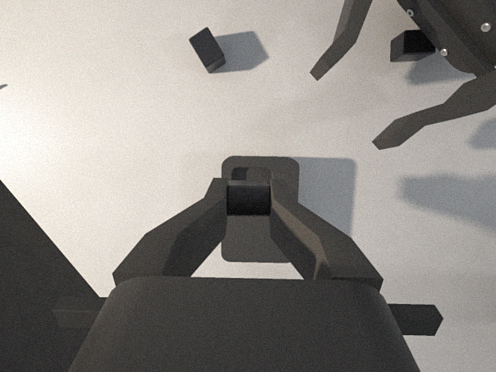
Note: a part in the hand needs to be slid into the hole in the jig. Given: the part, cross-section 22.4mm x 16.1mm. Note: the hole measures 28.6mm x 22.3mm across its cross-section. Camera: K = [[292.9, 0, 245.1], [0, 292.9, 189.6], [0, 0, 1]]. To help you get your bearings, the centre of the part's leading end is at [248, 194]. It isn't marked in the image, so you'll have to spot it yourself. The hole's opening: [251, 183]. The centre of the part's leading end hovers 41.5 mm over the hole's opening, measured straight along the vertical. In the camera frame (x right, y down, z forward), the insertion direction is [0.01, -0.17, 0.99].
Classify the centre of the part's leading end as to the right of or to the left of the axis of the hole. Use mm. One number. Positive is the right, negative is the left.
-2.4
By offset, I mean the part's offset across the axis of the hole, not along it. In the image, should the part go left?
No
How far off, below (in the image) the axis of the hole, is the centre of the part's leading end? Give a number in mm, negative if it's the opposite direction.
+0.3
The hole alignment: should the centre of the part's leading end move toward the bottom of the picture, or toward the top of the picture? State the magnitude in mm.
Up, 0.3 mm
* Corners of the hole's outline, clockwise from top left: [232, 167], [272, 168], [271, 198], [231, 198]
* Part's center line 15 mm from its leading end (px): [248, 199]
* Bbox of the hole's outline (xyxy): [231, 167, 272, 198]
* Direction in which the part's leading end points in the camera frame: [0.01, -0.17, 0.99]
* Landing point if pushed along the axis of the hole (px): [248, 183]
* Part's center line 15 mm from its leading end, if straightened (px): [248, 199]
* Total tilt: 0°
